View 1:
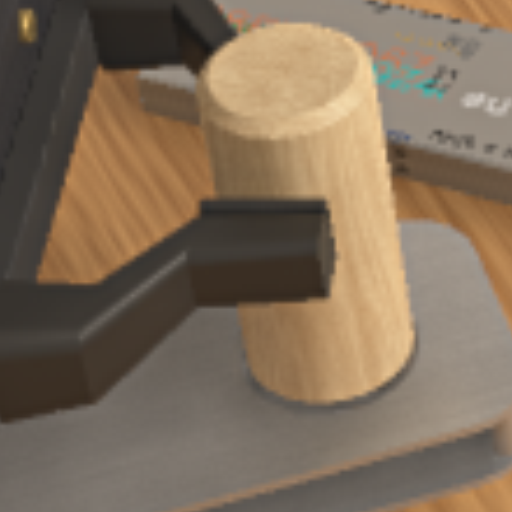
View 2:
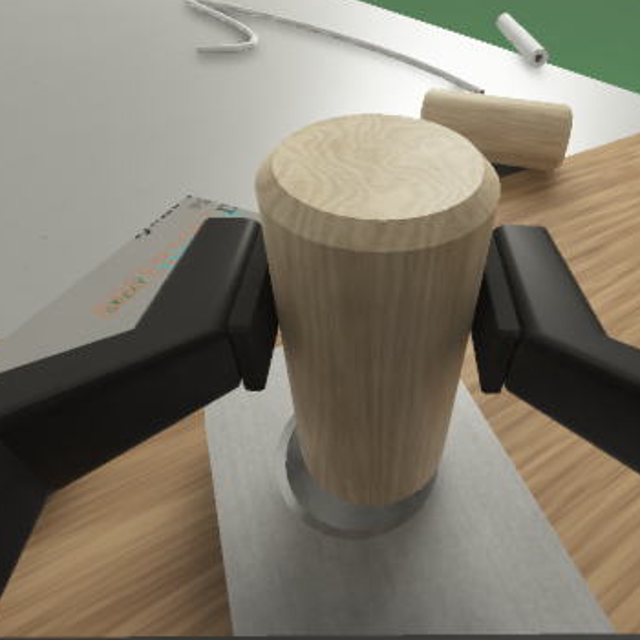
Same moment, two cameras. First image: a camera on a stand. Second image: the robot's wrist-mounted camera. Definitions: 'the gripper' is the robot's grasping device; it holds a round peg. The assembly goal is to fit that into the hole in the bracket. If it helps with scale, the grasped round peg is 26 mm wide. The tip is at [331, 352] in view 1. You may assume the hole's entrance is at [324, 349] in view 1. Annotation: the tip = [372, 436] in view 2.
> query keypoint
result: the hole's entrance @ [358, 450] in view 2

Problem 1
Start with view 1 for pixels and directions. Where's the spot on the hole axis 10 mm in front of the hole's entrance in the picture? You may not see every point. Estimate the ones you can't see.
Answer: [316, 303]

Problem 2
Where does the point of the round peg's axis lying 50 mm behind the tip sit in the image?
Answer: [288, 107]

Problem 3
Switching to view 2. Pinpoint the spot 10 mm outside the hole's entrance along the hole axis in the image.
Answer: [357, 420]

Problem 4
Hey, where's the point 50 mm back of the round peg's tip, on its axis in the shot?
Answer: [378, 213]

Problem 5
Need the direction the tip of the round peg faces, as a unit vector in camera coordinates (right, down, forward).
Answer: [-0.04, 0.76, 0.65]

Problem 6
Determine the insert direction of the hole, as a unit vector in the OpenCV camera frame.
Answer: [-0.04, 0.76, 0.65]

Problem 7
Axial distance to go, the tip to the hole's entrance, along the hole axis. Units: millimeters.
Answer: 1.9 mm

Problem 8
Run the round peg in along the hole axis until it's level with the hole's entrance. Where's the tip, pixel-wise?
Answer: [372, 441]

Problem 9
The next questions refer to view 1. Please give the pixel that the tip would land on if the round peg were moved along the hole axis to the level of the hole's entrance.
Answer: [333, 361]

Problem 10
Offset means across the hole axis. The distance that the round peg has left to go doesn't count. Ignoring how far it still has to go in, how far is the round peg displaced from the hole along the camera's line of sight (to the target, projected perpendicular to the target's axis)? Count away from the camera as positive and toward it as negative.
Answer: -3.0 mm

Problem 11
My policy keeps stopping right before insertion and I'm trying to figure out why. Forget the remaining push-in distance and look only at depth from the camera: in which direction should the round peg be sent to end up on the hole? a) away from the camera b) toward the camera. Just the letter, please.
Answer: a
